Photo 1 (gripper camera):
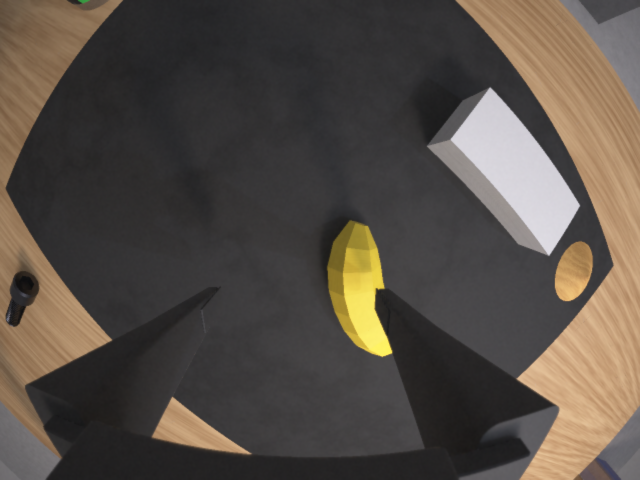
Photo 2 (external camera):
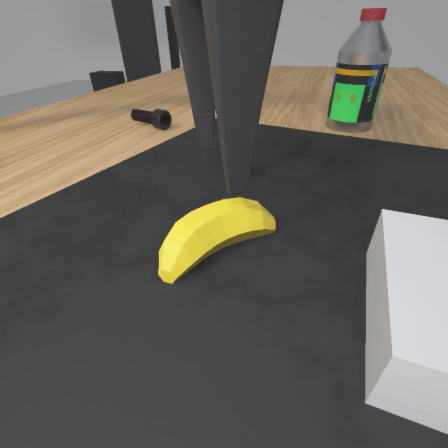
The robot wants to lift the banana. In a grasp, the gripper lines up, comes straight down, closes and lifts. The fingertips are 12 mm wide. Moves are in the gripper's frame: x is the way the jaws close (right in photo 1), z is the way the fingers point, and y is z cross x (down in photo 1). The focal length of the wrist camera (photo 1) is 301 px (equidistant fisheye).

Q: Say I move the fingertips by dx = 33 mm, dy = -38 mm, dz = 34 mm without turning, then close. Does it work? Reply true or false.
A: false

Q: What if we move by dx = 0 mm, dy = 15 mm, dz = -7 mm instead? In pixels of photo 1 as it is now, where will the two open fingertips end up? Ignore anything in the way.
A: (221, 327) and (375, 329)

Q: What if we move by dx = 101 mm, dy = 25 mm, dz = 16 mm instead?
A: (395, 324) and (505, 314)

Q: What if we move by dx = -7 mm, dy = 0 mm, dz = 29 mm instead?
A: (225, 279) and (355, 281)
